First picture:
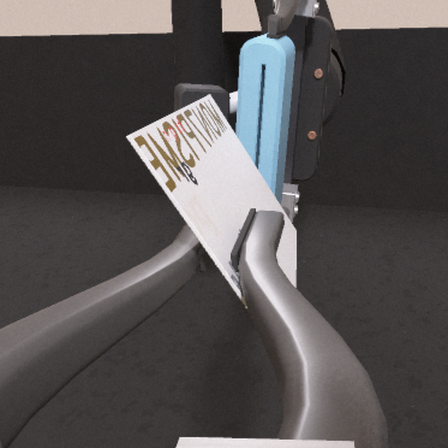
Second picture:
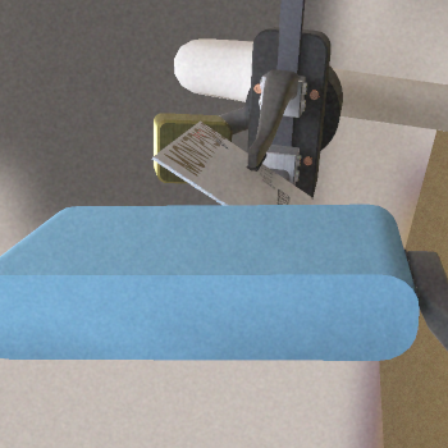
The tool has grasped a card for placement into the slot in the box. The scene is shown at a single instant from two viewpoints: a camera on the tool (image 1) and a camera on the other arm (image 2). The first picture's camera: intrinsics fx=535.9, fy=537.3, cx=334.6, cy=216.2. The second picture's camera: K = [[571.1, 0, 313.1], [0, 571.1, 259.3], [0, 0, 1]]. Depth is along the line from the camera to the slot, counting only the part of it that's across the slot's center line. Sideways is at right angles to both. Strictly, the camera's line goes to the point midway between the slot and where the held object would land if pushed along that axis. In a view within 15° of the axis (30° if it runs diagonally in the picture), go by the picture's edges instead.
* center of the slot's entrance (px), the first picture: (258, 140)
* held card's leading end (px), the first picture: (254, 166)
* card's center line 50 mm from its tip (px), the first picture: (238, 207)
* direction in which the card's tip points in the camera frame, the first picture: [-0.06, -0.30, 0.95]
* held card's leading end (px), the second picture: (242, 216)
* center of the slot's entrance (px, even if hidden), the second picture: (212, 240)
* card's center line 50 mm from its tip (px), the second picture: (252, 178)
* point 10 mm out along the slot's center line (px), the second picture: (220, 224)
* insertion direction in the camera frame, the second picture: [-0.03, 0.41, -0.91]
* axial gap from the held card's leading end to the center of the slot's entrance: 22.3 mm
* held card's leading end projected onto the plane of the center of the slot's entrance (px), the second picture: (227, 249)
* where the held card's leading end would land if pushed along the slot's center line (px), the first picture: (264, 149)
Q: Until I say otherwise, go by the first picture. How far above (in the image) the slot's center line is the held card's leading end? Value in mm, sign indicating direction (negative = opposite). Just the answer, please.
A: -3.4
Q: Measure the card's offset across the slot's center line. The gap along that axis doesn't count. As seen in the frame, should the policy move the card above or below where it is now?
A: Above
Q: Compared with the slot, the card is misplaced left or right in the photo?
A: Right
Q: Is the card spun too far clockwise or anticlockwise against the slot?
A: anticlockwise
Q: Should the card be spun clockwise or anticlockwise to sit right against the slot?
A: clockwise
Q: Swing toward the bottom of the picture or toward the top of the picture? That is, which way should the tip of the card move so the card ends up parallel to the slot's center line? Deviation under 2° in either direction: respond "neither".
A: up
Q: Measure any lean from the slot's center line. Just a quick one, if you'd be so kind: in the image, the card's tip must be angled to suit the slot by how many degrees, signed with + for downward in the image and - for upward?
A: -4.2°
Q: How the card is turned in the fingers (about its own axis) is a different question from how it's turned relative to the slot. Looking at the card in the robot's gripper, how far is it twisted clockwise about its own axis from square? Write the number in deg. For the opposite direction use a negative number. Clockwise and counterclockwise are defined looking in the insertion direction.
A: -30.1
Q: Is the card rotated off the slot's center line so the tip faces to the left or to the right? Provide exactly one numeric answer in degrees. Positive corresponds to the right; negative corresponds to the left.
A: -5.2
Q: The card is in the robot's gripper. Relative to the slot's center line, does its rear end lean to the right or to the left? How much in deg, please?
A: right, 5.2°
